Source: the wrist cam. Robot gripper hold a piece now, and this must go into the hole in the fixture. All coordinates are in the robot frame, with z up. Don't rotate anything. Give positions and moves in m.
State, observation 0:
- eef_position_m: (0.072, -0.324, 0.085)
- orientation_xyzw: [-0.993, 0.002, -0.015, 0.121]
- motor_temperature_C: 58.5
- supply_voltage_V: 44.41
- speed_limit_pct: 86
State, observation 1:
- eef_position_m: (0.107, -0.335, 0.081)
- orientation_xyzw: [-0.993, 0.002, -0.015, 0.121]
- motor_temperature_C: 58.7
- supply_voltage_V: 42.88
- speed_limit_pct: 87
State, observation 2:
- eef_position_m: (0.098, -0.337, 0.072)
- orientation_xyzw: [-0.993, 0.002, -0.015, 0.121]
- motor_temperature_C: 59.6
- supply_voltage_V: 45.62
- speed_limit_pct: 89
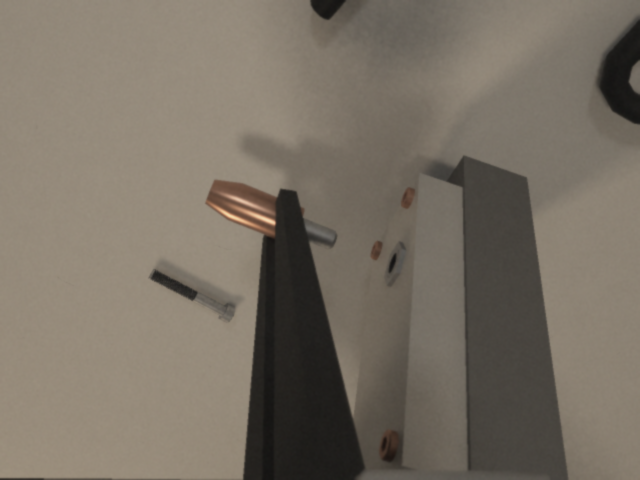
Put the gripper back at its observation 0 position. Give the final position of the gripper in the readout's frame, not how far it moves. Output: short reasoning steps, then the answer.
Now at (0.098, -0.337, 0.072)
Move by (-0.026, 0.013, 0.013)
x: 0.098 - 0.026 = 0.072
y: -0.337 + 0.013 = -0.324
z: 0.072 + 0.013 = 0.085
Answer: (0.072, -0.324, 0.085)
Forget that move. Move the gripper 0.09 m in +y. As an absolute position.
(0.098, -0.247, 0.072)
